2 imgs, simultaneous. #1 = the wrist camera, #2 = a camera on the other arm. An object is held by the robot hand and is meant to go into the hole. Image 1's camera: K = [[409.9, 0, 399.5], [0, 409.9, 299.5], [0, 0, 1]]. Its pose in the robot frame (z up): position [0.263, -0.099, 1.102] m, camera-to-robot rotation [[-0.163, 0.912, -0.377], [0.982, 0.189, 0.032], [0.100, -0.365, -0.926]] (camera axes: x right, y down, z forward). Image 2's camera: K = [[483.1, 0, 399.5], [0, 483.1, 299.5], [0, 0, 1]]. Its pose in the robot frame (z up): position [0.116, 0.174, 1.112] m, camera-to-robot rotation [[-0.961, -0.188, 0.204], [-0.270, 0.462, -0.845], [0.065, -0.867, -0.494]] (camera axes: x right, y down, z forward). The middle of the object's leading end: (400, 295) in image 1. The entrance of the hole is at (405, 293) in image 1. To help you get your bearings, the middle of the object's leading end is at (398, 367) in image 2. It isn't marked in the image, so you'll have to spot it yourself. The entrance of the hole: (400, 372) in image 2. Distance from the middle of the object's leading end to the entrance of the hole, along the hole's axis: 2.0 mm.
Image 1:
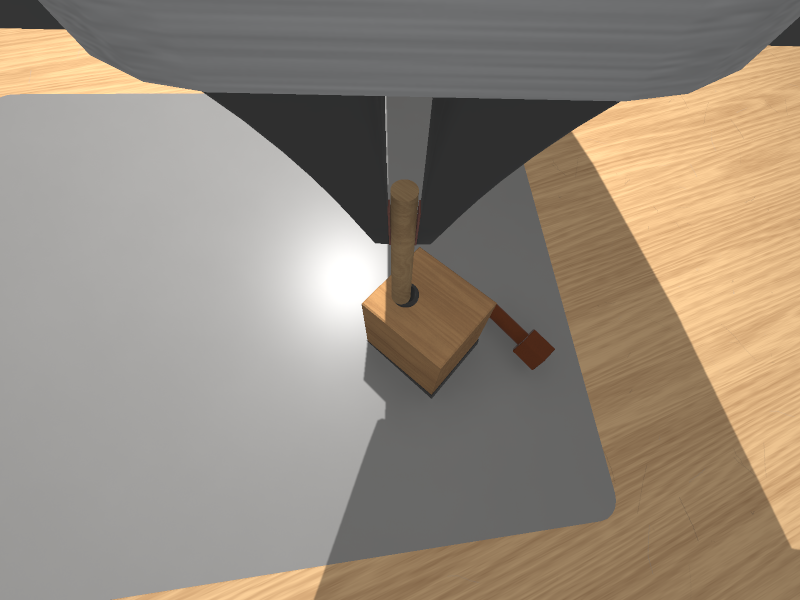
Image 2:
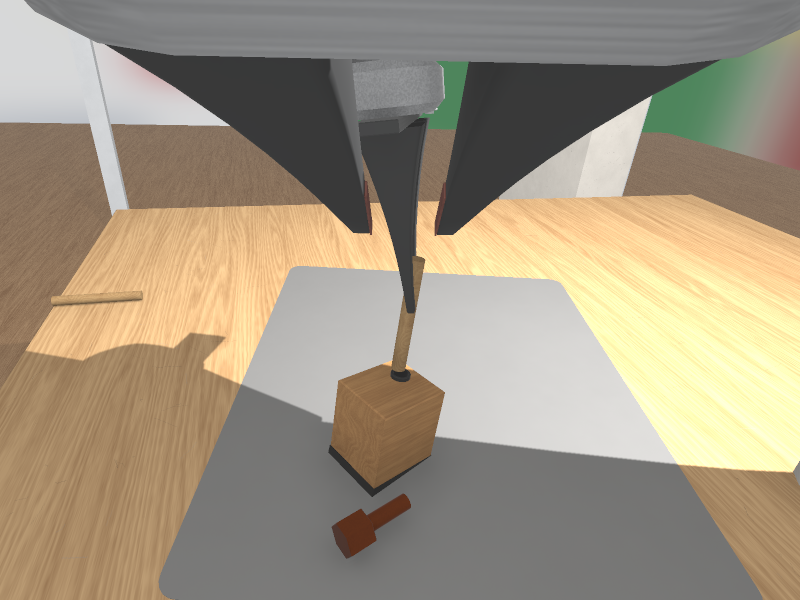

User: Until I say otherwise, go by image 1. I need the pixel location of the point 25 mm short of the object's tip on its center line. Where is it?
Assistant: (401, 272)
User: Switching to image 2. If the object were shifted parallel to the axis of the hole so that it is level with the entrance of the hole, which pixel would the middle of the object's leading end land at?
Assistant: (397, 370)
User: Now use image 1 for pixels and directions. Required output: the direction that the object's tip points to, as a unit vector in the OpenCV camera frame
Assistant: [-0.01, 0.44, 0.90]
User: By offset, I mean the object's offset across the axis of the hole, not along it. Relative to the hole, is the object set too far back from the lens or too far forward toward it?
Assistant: Too far forward toward the lens, 2.6 mm.
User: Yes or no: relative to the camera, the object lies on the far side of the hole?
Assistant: No
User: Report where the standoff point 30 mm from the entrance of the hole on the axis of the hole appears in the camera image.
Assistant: (407, 264)
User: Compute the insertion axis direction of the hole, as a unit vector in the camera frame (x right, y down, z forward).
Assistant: [-0.01, 0.44, 0.90]
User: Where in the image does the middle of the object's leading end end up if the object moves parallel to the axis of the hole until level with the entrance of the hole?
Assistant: (400, 297)
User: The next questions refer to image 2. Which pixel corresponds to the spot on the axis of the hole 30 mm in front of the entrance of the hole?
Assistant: (407, 336)
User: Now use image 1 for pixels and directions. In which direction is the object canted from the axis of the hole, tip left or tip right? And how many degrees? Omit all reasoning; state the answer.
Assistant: 0 deg
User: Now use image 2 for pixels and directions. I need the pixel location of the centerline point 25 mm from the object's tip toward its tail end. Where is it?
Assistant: (403, 337)
